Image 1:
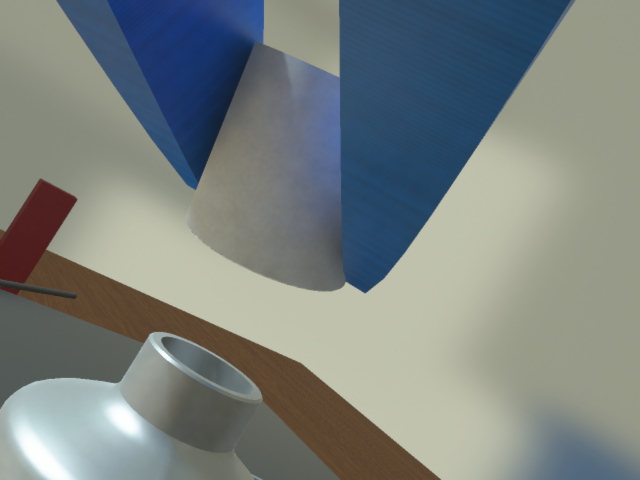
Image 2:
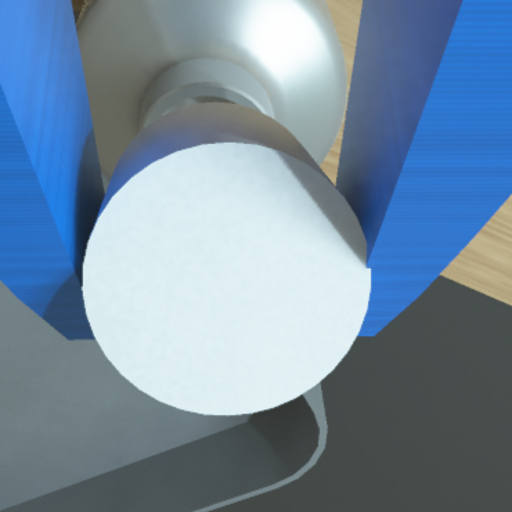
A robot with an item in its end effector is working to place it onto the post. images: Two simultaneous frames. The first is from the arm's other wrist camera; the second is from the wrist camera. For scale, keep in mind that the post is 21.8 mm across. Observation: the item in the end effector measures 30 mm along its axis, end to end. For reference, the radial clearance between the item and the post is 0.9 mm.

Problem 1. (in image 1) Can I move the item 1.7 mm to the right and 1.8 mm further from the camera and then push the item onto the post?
No. Tilt the item's back end 7° to the right and 16° further from the camera, pivoting on its leading end. Then make that move, and slide it straight on.
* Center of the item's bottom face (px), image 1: x=266, y=249
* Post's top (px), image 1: x=208, y=364
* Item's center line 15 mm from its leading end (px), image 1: x=302, y=167
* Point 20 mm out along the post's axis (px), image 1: x=270, y=262
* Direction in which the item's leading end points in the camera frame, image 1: [-0.41, 0.89, 0.22]
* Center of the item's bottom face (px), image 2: x=215, y=212
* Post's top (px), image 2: x=207, y=150
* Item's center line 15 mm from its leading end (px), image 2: x=221, y=245
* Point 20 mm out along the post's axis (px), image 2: x=207, y=220
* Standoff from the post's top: 21.6 mm
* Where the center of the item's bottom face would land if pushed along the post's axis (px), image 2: x=214, y=137
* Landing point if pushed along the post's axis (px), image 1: x=198, y=361
